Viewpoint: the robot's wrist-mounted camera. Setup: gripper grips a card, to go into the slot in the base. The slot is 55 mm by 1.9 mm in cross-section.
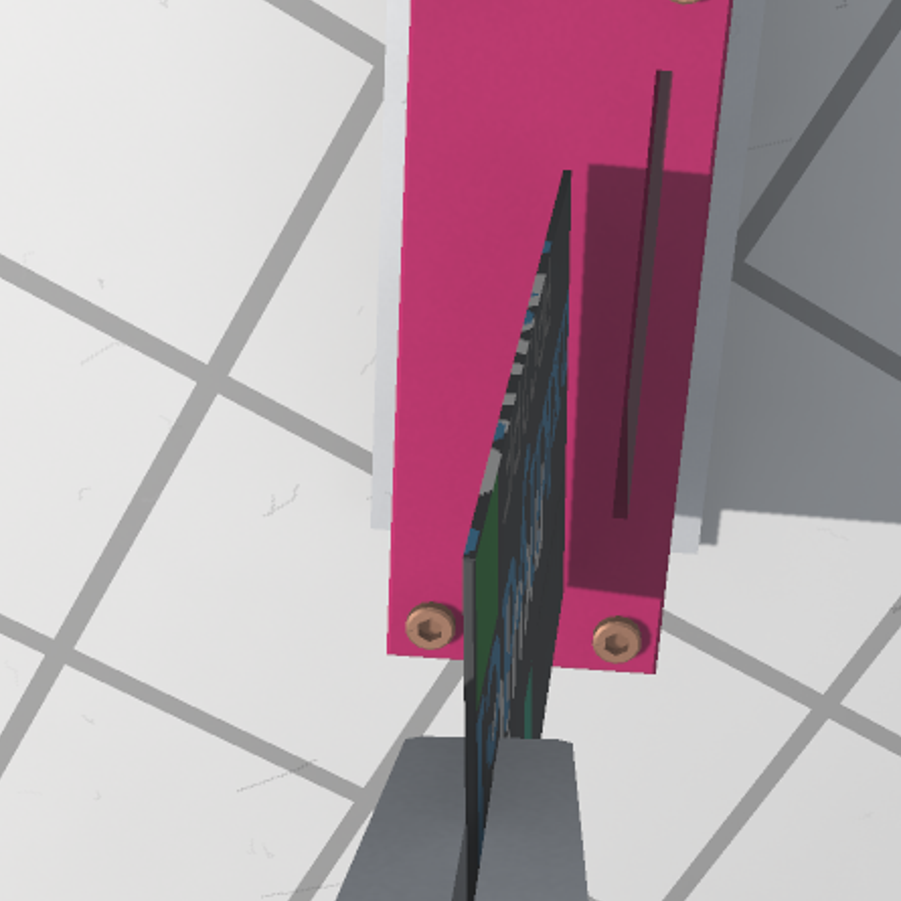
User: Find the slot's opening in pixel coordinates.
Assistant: (641, 307)
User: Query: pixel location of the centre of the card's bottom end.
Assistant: (563, 392)
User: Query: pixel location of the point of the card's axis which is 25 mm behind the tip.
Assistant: (544, 492)
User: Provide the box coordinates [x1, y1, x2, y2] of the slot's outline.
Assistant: [612, 73, 672, 515]
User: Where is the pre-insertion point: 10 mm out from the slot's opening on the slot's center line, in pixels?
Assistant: (641, 339)
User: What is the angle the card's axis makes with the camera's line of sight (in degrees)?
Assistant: 25
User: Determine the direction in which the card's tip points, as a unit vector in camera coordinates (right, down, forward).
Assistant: [0.02, -0.46, 0.89]
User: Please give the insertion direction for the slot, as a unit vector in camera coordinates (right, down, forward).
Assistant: [-0.03, -0.44, 0.90]
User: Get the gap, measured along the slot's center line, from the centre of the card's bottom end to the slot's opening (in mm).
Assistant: 2.1
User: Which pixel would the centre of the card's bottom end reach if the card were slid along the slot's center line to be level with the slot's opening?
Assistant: (564, 386)
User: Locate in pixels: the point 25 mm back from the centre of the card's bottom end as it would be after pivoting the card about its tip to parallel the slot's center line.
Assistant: (556, 486)
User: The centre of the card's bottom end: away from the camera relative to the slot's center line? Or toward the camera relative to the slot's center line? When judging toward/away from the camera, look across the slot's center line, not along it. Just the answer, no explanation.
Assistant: Away
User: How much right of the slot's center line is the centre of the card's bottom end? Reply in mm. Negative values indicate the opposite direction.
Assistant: -8.7
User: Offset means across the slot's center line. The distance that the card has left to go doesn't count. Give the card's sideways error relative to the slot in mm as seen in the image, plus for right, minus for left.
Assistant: -8.7 mm
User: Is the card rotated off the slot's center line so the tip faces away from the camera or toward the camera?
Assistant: Toward
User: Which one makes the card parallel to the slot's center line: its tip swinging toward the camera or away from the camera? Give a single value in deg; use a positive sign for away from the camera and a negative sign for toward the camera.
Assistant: +2
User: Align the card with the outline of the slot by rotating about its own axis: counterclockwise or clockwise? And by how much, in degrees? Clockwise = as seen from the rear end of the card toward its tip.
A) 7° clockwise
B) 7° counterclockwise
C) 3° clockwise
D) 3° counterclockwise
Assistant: C
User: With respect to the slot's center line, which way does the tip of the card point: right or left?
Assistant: Right
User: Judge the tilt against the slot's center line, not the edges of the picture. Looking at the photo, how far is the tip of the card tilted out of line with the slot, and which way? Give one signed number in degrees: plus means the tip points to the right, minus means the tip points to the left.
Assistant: 3°
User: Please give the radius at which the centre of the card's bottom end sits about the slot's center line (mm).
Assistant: 13.3
